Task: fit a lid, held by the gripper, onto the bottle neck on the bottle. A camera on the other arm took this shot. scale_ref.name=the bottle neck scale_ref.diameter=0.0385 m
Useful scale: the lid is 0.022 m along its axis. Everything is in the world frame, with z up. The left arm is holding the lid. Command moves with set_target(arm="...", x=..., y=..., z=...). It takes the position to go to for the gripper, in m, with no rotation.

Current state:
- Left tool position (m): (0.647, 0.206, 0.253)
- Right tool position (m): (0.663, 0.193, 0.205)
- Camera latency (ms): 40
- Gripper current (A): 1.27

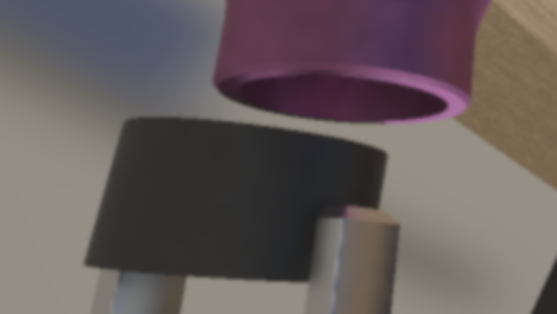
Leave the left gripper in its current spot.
set_target(arm="left", x=0.647, y=0.206, z=0.253)

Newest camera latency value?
40 ms
